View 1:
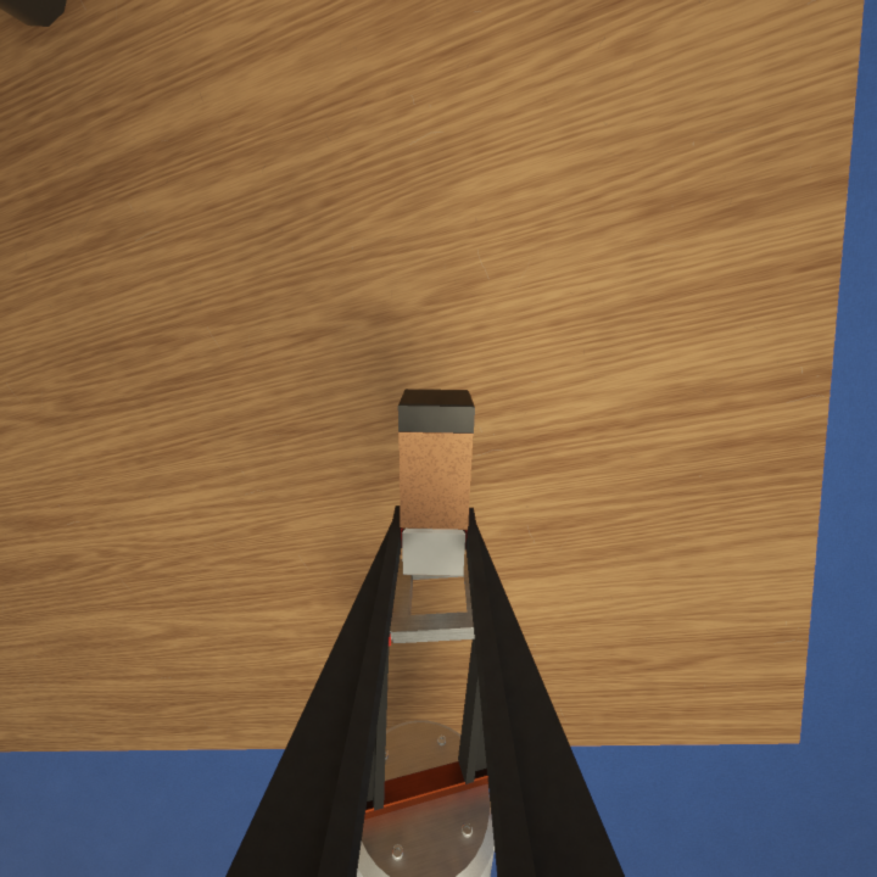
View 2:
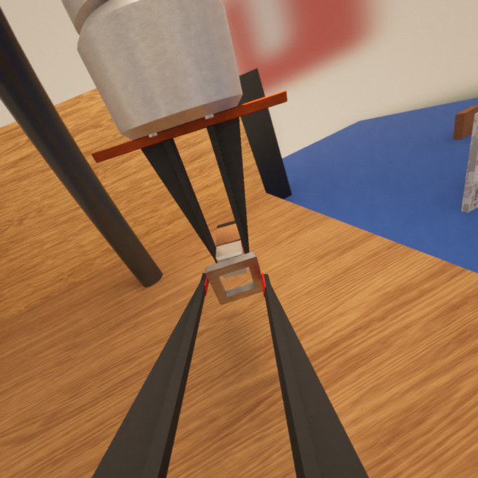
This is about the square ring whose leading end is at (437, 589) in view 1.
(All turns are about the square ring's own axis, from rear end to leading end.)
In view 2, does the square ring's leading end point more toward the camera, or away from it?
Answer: Away

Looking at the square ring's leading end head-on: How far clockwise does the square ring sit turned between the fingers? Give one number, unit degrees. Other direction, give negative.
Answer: 15

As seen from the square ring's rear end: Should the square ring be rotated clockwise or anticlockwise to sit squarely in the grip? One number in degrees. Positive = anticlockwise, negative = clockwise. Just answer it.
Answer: -15

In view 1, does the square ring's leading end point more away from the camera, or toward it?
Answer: Toward
